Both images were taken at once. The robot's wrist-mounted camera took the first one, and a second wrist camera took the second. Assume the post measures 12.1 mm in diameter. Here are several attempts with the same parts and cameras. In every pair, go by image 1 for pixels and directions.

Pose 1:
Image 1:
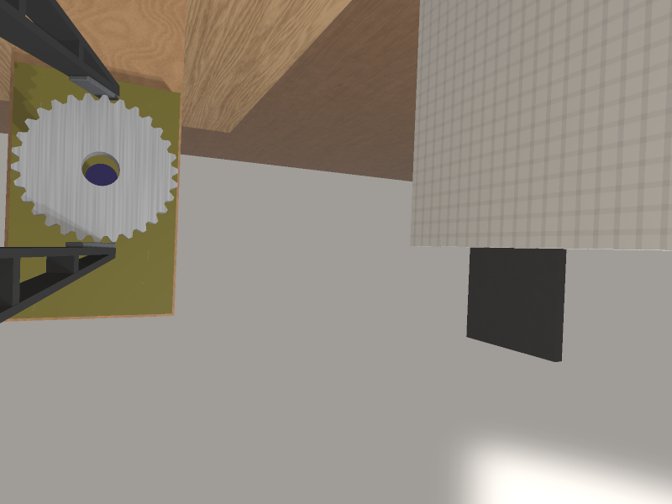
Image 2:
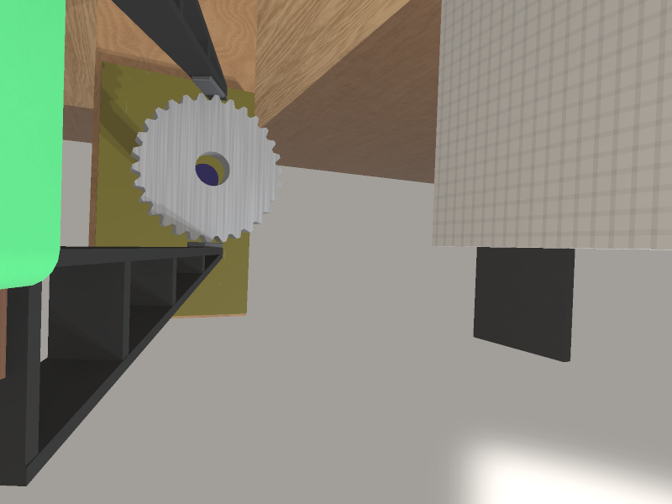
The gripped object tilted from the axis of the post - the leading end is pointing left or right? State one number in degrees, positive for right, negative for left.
0

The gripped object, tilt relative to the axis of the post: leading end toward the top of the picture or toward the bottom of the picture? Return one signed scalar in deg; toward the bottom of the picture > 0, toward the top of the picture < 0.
0

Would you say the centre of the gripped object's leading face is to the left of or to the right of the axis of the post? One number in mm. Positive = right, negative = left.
-0.5

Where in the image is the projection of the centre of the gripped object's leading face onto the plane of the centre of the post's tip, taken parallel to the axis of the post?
[100, 174]

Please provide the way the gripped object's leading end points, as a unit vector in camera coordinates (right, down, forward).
[-0.48, -0.02, 0.88]

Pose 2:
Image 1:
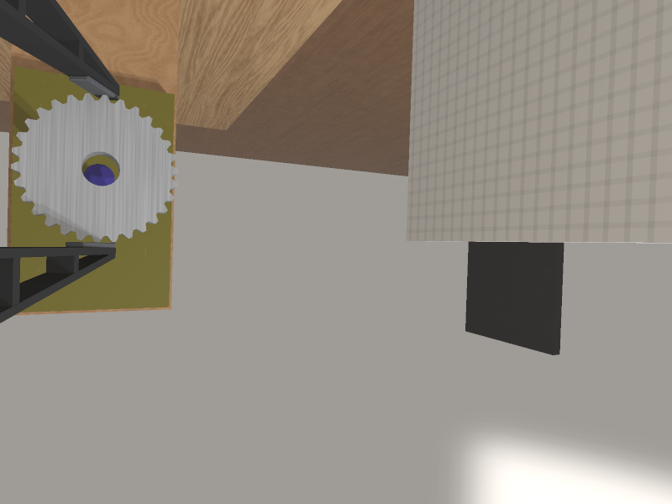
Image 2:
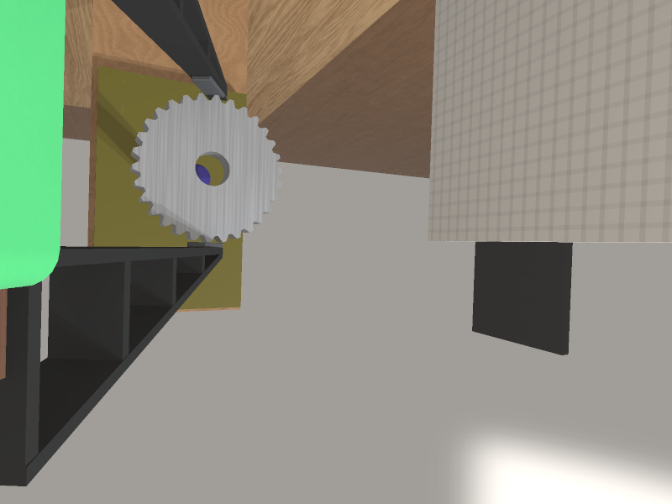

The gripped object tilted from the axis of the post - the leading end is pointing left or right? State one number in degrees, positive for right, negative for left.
0

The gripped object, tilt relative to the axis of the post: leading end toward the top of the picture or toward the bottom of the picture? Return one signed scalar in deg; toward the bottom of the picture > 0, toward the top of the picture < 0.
0

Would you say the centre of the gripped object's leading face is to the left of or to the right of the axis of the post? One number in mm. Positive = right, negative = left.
0.1

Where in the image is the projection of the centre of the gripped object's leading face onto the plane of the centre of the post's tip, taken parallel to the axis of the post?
[99, 177]

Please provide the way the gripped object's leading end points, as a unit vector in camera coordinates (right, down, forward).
[-0.48, -0.02, 0.88]

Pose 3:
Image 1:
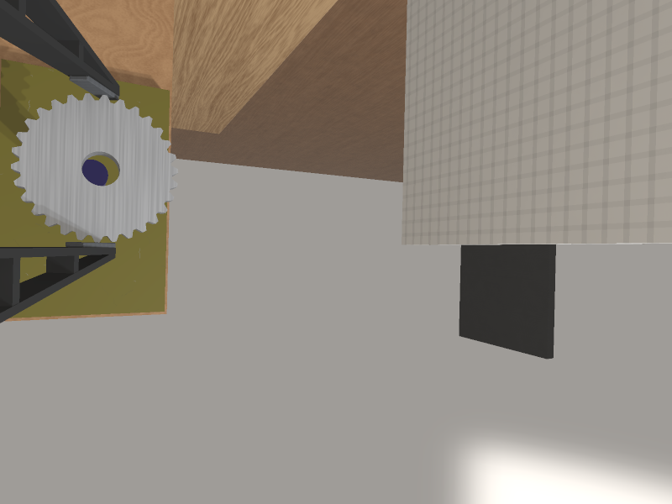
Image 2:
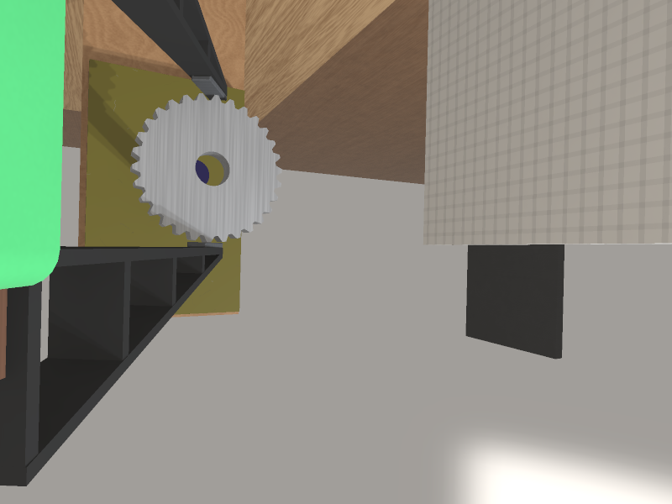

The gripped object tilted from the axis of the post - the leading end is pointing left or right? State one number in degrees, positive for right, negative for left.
1

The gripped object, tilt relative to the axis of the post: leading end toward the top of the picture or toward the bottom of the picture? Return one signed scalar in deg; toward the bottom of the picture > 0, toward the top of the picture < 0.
-1

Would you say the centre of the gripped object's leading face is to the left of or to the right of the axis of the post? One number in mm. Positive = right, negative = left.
2.8

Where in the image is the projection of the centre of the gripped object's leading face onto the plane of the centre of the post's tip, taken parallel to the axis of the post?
[99, 175]

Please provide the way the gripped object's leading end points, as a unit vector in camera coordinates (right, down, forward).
[-0.48, -0.02, 0.88]

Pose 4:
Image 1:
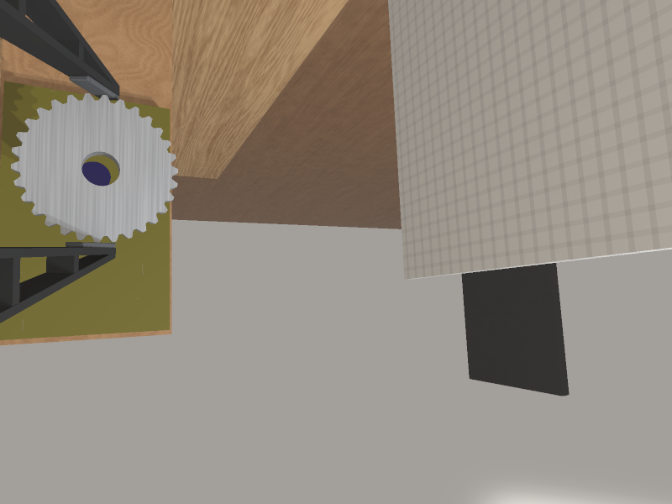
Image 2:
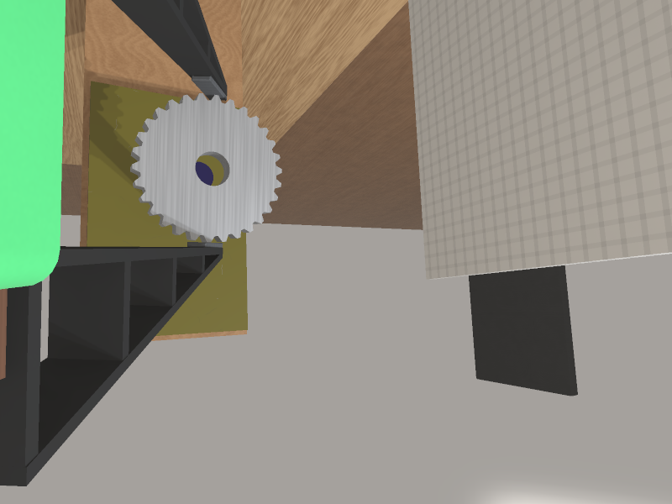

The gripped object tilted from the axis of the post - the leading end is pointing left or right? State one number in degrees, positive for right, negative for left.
0

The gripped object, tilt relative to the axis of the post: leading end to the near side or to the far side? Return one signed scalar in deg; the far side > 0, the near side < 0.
8

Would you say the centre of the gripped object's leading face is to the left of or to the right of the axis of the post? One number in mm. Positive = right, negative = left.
2.1

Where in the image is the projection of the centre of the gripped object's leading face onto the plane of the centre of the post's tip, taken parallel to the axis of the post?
[100, 176]

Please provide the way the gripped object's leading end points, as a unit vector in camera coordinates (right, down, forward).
[-0.48, -0.02, 0.88]
